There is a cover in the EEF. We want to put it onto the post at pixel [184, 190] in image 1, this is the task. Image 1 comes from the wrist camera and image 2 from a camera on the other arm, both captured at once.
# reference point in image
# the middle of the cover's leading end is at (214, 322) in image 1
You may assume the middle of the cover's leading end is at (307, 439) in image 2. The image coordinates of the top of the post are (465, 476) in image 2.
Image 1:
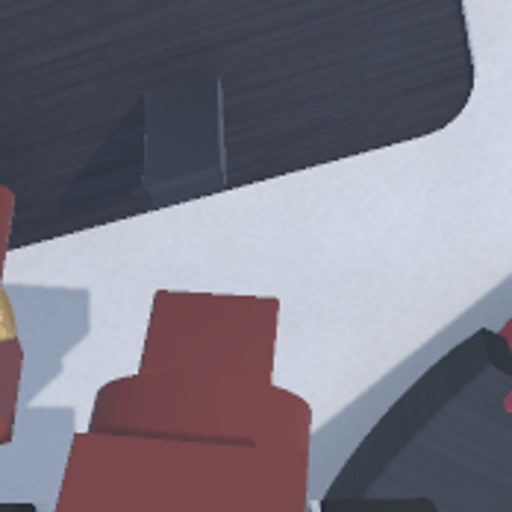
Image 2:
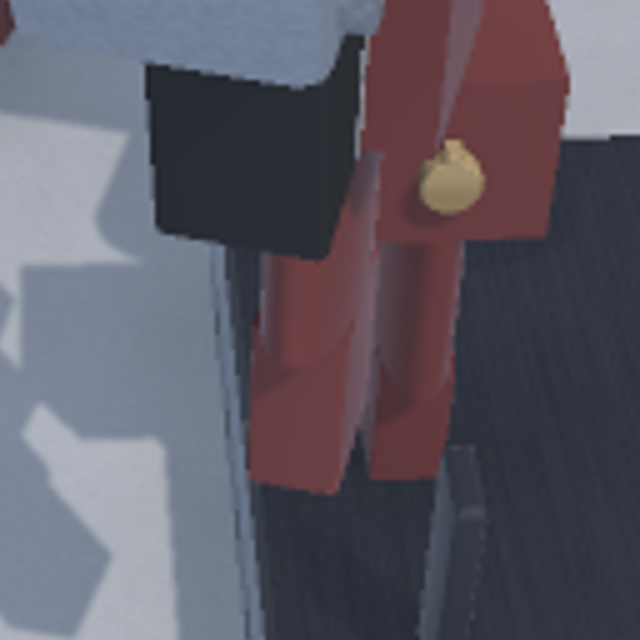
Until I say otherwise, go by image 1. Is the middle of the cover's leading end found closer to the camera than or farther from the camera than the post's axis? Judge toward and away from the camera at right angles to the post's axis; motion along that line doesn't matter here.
farther

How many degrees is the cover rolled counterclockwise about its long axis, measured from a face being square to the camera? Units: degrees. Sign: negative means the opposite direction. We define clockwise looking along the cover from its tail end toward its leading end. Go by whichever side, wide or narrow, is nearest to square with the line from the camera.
4

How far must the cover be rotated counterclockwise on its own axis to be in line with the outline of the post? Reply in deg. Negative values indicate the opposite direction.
18

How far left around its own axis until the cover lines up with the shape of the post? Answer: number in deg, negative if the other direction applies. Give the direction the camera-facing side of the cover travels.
18

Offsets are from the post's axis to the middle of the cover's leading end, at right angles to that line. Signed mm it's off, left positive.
-2.6 mm
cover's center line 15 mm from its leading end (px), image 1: (201, 412)
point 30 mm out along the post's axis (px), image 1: (185, 366)
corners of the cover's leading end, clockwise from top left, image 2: (281, 383), (367, 398), (336, 498), (245, 482)
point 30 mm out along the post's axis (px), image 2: (511, 153)
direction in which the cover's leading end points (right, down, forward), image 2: [-0.03, 0.73, 0.69]
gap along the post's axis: 4.3 mm
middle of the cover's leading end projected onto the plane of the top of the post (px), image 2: (305, 480)
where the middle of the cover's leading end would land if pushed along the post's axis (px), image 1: (214, 298)
